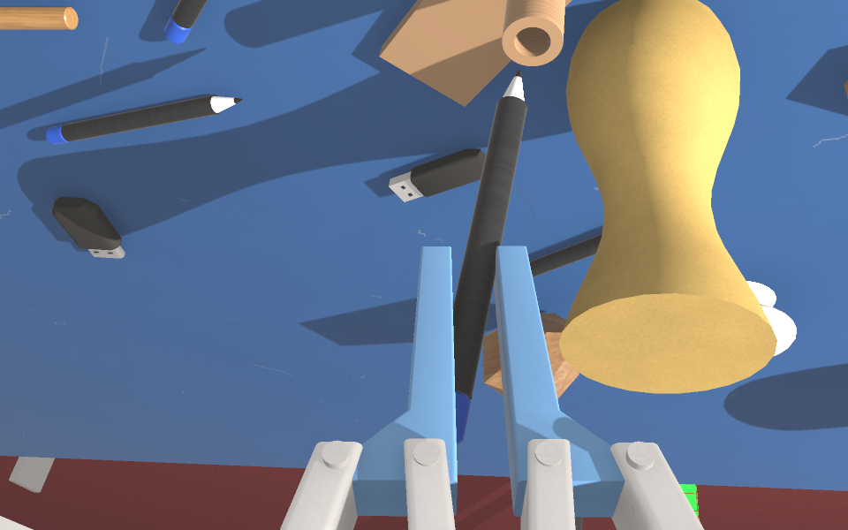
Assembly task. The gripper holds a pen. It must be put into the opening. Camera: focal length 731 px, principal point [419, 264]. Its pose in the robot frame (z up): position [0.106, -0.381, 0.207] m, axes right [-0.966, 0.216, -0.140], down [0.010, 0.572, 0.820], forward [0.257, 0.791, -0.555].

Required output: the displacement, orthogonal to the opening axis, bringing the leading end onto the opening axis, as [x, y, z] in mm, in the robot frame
[-3.4, -3.2, 0.0]
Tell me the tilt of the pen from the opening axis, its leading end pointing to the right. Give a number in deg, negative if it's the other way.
5
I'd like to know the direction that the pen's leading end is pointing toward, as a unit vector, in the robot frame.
[-0.10, -0.09, -0.99]
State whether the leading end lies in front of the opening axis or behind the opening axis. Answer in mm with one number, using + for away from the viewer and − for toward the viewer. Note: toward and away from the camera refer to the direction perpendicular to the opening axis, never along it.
4
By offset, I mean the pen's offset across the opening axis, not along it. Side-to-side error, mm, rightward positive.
-3 mm
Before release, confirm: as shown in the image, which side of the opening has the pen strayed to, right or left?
Left
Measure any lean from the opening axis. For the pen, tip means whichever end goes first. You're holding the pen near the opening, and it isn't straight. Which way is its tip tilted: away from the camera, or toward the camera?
toward
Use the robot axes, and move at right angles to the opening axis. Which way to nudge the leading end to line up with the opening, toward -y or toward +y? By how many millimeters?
3 mm -y
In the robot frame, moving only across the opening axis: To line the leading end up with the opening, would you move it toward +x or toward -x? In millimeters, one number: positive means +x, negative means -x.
-3
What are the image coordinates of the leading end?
[519, 70]
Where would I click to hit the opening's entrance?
[532, 42]
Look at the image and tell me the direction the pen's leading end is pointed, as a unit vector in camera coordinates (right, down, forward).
[0.21, -0.86, 0.45]
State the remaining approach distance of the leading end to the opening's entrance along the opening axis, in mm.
7 mm
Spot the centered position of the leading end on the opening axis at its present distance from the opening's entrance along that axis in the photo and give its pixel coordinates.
[530, 60]
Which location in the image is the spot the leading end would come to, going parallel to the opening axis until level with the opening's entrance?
[520, 53]
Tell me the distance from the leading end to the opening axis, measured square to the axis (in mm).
5
